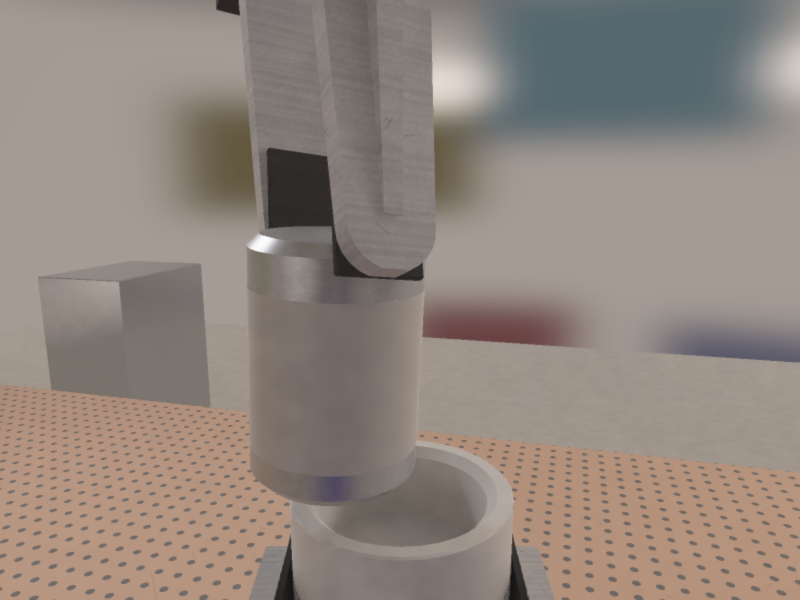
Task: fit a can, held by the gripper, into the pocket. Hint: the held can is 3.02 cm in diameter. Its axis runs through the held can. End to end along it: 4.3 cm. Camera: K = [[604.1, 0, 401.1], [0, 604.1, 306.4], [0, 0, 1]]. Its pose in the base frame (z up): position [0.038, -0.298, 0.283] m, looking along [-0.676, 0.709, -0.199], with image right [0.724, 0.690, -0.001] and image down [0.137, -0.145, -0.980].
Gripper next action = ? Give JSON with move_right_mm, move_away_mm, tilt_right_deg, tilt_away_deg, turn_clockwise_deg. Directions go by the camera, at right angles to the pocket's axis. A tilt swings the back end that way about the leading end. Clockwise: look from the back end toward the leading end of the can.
{"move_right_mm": 13.1, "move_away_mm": 7.5, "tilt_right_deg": -2, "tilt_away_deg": 0, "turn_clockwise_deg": 0}
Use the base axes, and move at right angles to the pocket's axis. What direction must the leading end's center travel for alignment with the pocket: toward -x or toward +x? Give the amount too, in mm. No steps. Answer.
+x, 3.5 mm
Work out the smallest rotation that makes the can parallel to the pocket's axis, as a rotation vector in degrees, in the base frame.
[2, -2, 0]
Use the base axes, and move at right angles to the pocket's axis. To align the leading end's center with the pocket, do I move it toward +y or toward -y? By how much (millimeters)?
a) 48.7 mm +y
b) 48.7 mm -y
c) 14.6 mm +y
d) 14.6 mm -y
c
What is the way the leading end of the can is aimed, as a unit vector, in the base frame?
[-0.05, -0.01, -1.00]
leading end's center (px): (333, 467)
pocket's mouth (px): (401, 488)
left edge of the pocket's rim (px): (316, 490)
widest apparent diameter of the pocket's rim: 172 px
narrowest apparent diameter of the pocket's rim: 90 px
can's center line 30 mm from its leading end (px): (336, 310)
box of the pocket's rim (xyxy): [315, 449, 487, 539]
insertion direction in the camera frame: [0.00, 0.97, 0.23]
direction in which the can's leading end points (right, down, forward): [-0.04, 0.97, 0.23]
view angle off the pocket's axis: 60°
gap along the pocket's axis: 9.0 mm
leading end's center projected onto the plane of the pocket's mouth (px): (334, 510)
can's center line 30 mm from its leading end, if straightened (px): (329, 310)
